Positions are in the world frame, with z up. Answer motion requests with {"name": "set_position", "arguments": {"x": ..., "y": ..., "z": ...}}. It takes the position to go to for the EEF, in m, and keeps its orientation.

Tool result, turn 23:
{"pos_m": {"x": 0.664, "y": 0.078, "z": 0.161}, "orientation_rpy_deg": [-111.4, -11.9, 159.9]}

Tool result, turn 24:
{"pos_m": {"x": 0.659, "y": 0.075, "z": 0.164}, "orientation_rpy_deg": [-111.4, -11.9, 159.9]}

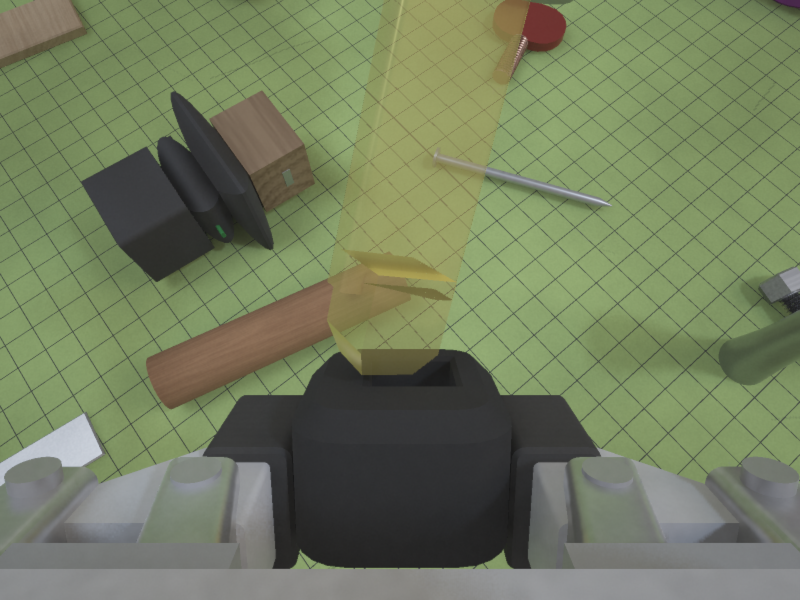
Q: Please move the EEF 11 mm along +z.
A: {"name": "set_position", "arguments": {"x": 0.659, "y": 0.075, "z": 0.175}}
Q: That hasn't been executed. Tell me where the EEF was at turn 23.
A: {"x": 0.664, "y": 0.078, "z": 0.161}
